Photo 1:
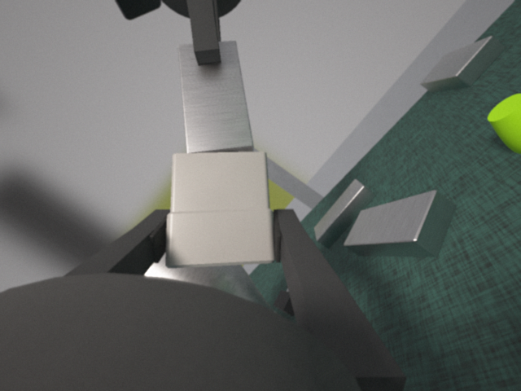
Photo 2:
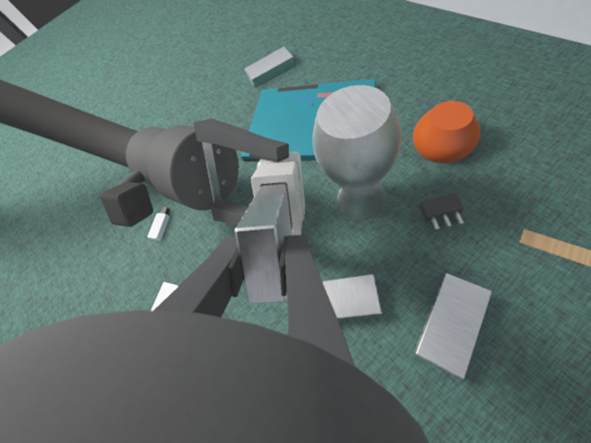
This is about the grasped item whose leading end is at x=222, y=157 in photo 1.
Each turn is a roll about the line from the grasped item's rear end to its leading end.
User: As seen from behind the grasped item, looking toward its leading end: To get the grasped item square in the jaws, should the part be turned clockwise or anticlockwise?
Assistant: Clockwise
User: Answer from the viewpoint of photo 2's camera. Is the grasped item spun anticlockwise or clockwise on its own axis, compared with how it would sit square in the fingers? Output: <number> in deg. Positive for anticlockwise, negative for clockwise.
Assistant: +3.1
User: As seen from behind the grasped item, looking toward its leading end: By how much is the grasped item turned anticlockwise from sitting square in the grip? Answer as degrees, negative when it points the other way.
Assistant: +3.1
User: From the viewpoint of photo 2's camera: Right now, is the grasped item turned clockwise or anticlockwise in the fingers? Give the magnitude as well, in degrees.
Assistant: 3.1 deg anticlockwise
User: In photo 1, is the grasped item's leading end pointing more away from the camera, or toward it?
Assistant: Toward
